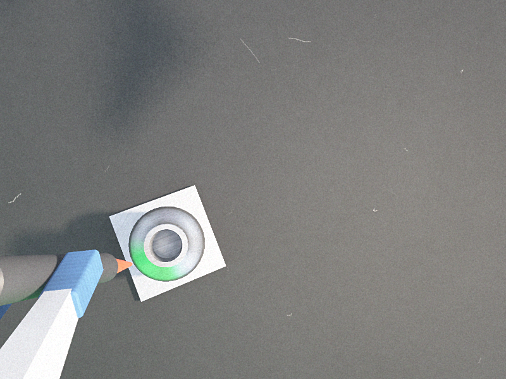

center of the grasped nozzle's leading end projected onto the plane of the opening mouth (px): (131, 263)

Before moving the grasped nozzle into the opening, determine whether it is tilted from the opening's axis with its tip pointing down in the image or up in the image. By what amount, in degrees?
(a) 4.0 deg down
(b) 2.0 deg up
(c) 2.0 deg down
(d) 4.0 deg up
c

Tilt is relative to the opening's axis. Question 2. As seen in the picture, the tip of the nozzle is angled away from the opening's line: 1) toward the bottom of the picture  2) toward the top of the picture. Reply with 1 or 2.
1

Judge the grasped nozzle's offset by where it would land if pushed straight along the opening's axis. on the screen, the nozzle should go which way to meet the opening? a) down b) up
b

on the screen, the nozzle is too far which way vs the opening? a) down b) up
a
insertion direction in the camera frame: [-0.20, 0.11, 0.97]

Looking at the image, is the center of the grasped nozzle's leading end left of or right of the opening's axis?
left

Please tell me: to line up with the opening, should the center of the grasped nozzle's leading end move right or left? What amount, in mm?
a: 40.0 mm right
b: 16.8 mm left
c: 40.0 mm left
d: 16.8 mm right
d
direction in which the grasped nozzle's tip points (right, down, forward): [0.00, 0.15, 0.99]
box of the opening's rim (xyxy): [149, 229, 182, 262]
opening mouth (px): (165, 245)
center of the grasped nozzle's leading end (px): (130, 264)

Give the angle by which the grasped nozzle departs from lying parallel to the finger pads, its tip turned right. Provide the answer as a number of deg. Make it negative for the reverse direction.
2.8
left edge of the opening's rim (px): (149, 245)

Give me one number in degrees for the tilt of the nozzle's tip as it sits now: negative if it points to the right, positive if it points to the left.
-11.4°

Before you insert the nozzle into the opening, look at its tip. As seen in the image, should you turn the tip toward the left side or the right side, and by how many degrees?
The left side, 11.4 degrees
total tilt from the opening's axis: 11.6 deg
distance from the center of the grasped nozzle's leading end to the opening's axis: 19.0 mm
